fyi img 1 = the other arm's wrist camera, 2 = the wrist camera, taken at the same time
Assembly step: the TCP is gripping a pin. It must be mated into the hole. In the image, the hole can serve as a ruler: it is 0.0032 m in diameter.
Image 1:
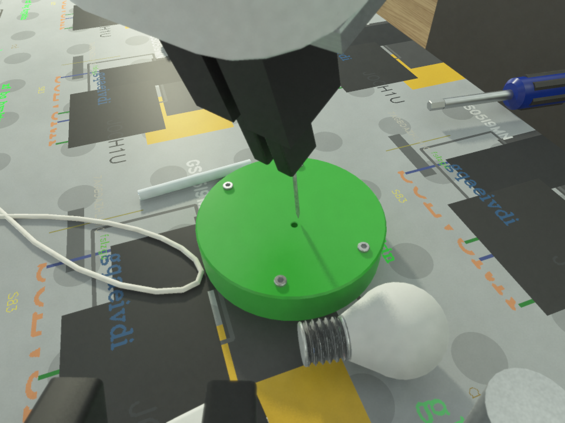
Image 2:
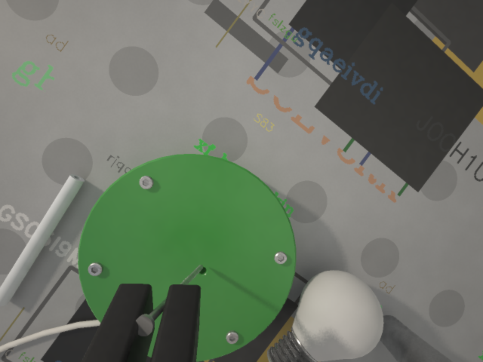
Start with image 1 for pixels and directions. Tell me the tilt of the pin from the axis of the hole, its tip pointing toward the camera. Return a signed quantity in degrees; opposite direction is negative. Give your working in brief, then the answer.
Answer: If it were straight, the pin would be seen about 42° from end-on
It's seen about 56° from end-on
Its rear end leans 56 - 42 = 14° away from the camera, so its tip points toward the camera
Final answer: +14
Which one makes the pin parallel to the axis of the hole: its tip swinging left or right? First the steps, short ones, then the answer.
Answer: Tip at (298, 218)
20 mm back along its center line: (295, 181)
If it were straight, that would be at (299, 187)
The difference has a component of 4.2 px left
At about 2.25 px/mm, that's 4.2 / 2.25 = 1.9 mm
Its rear end leans asin(1.9 / 20) = 5° that way, so its tip points right
Final answer: Left
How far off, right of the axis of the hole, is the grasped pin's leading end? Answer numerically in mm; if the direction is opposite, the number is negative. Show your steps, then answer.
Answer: Tip at (298, 218), hole at (294, 224)
Gap along the axis ≈ 1.5 mm
Pushed straight in, it lands at (298, 220)
Its miss has a component of 3.9 px right
Scale that way ≈ 2.09 px/mm
Offset = 3.9 / 2.09 = 1.9 mm
Final answer: +1.9
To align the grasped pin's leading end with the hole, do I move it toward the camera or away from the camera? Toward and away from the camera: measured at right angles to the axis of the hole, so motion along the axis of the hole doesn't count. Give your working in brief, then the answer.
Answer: Image 1: tip at (298, 218), hole at (294, 224)
Image 2: tip at (202, 265), hole at (202, 271)
Let g be the gap along the axis, d the offset away from image 1's camera, and s the offset to the right in image 1
s ≈ 1.9 mm
In image 1 it looks 3.0 mm out along the axis: 0.66 g + 0.75 d - 0.01 s = 3.0
In image 2 it looks -2.4 mm out along the axis: 0.42 g - 0.69 d - 0.58 s = -2.4
Solving: g = 1.4 mm, d = 2.8 mm
Final answer: Toward
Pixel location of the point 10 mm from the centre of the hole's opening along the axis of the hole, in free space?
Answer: (294, 210)
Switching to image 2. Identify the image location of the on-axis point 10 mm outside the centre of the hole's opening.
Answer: (201, 282)
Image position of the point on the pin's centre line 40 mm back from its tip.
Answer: (161, 307)
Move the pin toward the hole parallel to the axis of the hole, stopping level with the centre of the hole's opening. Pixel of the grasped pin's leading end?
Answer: (202, 263)
